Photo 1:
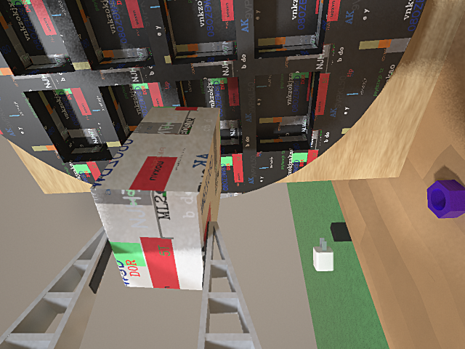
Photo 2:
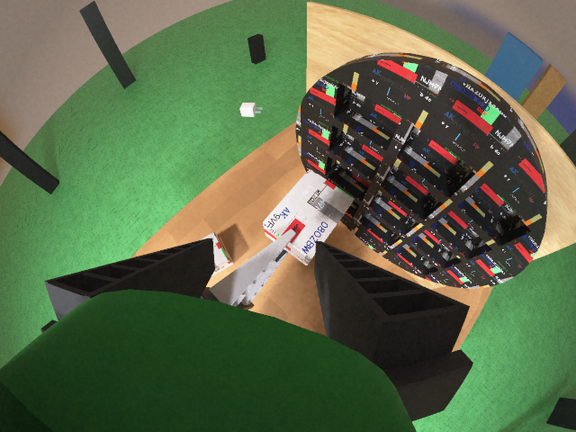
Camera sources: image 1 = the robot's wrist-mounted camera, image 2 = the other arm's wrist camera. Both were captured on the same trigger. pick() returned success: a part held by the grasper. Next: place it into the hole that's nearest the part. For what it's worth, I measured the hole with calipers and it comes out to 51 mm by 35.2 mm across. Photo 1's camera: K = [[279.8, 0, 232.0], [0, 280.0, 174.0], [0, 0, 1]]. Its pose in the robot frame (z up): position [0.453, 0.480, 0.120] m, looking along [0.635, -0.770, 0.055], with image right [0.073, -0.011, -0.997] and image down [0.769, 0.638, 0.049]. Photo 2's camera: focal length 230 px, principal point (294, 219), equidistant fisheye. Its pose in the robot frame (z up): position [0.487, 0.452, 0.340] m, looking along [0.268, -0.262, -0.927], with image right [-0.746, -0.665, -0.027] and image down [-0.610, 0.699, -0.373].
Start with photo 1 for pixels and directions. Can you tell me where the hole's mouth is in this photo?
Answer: (212, 120)
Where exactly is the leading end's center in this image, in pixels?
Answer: (190, 149)
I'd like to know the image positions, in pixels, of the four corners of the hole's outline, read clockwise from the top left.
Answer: (175, 81), (238, 76), (243, 153), (190, 155)
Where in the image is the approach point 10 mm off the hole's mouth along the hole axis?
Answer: (211, 128)
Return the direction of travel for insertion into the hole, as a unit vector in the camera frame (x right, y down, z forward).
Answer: [0.01, -0.64, 0.77]
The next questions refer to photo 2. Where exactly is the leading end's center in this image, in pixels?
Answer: (329, 191)
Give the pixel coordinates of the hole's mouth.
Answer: (345, 179)
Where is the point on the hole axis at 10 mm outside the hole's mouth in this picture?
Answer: (339, 185)
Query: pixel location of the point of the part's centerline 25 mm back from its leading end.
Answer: (314, 210)
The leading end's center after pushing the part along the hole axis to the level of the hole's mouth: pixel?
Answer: (345, 173)
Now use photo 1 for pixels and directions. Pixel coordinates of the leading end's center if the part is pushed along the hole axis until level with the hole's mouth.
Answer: (196, 123)
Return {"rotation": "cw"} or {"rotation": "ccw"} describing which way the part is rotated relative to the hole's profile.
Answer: {"rotation": "cw"}
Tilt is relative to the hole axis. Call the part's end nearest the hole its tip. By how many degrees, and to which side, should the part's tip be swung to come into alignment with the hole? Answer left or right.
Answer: 3 degrees, left
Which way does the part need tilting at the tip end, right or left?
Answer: Left
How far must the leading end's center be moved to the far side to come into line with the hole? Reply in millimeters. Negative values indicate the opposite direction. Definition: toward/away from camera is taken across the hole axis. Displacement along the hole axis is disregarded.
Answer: -4.6
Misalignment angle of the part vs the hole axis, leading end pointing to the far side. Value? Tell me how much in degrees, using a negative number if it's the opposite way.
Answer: 4
